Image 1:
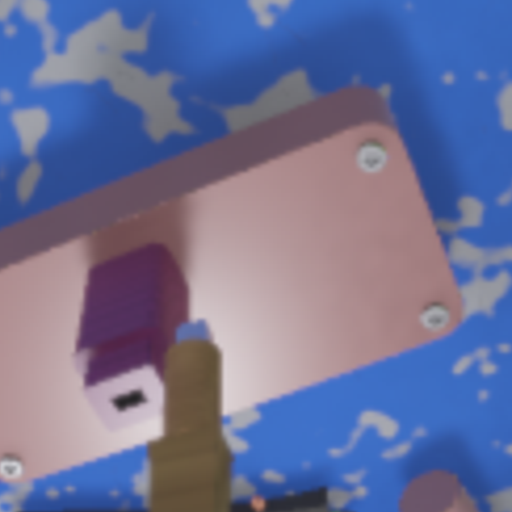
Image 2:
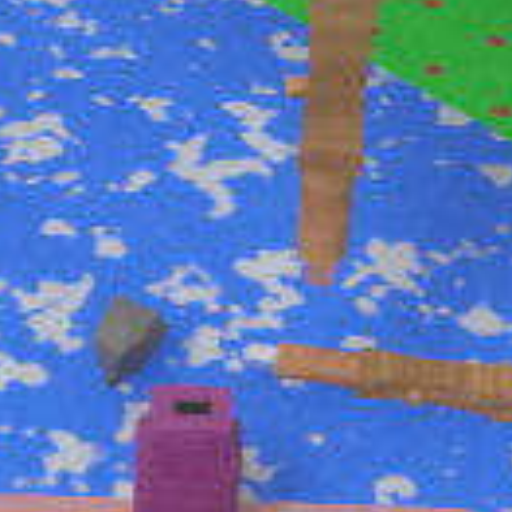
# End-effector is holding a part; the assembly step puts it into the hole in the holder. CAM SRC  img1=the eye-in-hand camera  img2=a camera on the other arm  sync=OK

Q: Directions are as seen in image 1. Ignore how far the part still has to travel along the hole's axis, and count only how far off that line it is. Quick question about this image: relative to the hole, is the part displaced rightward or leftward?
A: It's displaced rightward.

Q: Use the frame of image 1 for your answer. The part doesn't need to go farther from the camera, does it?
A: Yes, it does.

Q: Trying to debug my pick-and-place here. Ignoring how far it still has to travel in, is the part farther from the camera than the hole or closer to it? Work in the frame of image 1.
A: Closer

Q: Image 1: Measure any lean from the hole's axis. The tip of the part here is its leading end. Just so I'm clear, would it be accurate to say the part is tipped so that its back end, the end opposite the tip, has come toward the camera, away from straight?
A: No

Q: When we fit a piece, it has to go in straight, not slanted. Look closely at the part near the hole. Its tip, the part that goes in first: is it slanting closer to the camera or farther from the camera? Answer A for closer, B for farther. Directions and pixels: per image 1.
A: A

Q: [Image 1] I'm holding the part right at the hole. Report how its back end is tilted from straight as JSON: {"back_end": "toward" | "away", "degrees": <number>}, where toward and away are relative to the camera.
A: {"back_end": "away", "degrees": 6}
